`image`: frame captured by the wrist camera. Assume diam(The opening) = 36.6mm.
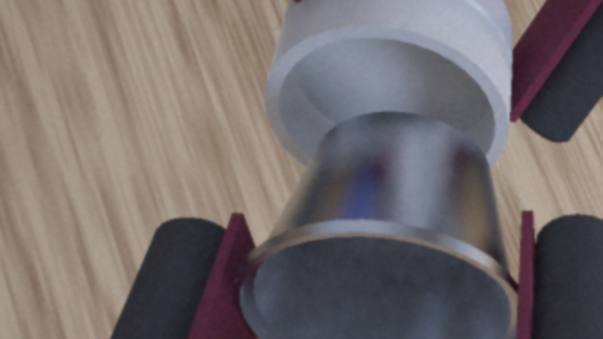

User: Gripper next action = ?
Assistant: Move the held pot 3.8 mm to the left and 3.1 mm nearer to the camera. Then push it straight in.
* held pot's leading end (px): (404, 174)
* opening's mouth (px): (388, 121)
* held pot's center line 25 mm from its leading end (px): (386, 296)
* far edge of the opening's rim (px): (380, 188)
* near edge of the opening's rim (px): (399, 40)
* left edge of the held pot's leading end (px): (315, 159)
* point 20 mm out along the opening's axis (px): (375, 212)
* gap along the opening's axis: 8.6 mm
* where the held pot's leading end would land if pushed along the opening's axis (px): (409, 137)
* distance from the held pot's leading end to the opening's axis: 4.9 mm
